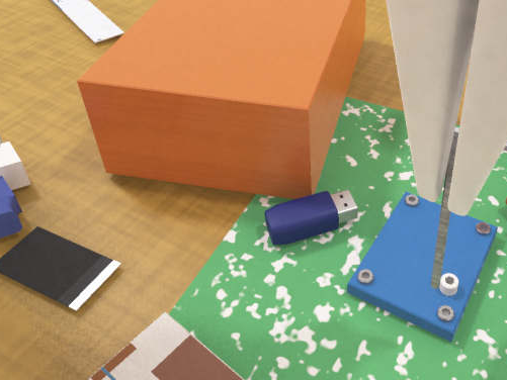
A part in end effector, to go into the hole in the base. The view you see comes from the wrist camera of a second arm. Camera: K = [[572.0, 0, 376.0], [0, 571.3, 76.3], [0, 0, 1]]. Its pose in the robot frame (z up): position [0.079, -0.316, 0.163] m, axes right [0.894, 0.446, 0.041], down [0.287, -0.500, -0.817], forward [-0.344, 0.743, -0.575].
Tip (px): [435, 285]
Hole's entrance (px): [449, 280]
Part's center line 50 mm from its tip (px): [451, 166]
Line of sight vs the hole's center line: 36°
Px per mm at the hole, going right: 2.5
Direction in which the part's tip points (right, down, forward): [-0.07, 0.91, 0.41]
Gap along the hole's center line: 22 mm
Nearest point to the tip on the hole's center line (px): [456, 245]
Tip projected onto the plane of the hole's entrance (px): [429, 321]

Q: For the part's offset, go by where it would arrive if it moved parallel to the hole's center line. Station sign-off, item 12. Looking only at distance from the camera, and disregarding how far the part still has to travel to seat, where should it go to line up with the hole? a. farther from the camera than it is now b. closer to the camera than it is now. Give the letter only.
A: a

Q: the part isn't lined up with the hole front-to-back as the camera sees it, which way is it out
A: forward, toward the camera

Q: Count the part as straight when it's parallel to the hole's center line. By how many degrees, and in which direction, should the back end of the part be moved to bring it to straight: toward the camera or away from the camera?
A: 11°, toward the camera

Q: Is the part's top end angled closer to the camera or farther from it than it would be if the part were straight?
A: It's angled farther from the camera.

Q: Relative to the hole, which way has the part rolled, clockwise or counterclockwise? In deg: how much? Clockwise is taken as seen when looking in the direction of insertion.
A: Hard to tell from this view: somewhere between 16° clockwise and 18° counterclockwise. I'd look again from closer, or from another side.

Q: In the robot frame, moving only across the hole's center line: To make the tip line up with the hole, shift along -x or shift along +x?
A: +x

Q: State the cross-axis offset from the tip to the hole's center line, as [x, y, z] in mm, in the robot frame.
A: [0.6, 20.5, 0.0]

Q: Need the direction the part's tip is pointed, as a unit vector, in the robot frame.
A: [0.06, -0.18, -0.98]

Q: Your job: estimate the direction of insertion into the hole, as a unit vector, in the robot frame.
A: [0.00, 0.00, -1.00]

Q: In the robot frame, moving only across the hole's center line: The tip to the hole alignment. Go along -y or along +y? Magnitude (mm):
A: +y, 21 mm
